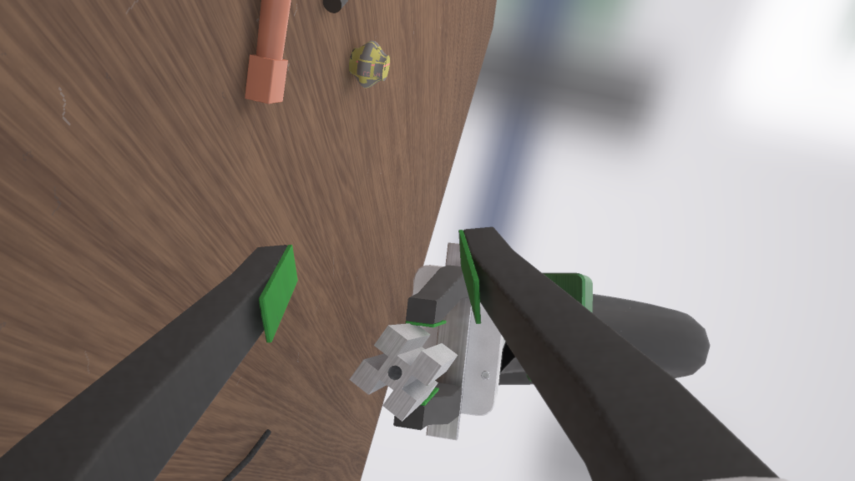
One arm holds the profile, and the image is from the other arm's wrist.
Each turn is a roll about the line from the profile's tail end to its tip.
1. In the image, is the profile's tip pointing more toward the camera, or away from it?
Toward
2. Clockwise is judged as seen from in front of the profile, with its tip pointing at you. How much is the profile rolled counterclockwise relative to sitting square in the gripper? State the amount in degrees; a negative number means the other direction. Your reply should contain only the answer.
-29
